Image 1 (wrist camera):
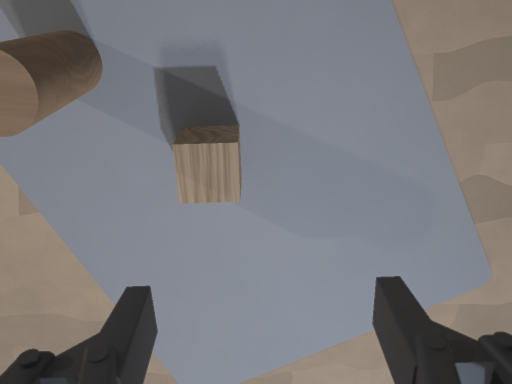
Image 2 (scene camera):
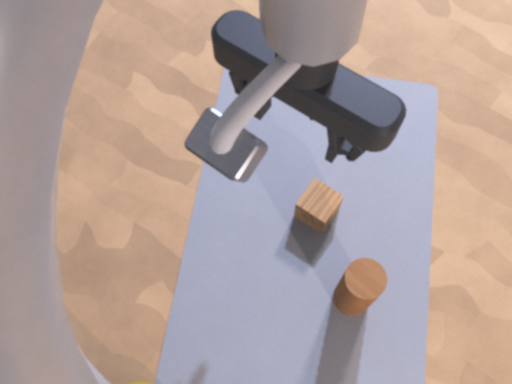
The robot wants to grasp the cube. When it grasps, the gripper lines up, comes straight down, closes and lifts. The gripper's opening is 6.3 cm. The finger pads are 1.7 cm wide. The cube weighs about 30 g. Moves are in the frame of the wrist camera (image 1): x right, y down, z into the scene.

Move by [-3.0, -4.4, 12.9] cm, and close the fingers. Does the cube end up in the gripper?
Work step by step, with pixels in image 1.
Open fingertips: [153, 174] and [262, 169]
Their height above the table: 4.0 cm
Way in: clear.
Between the pads: nothing. They close 0.3 cm short of it.
Answer: No

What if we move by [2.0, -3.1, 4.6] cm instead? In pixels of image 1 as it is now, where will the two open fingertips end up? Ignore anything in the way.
[231, 200] and [394, 193]

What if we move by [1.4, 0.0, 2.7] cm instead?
[212, 289] and [394, 282]

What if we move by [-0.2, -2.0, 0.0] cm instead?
[145, 240] and [365, 231]

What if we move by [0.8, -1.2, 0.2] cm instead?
[182, 266] and [398, 258]

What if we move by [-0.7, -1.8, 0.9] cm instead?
[138, 242] and [343, 234]

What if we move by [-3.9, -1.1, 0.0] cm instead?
[17, 270] and [236, 262]

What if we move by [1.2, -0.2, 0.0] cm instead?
[195, 303] and [415, 294]
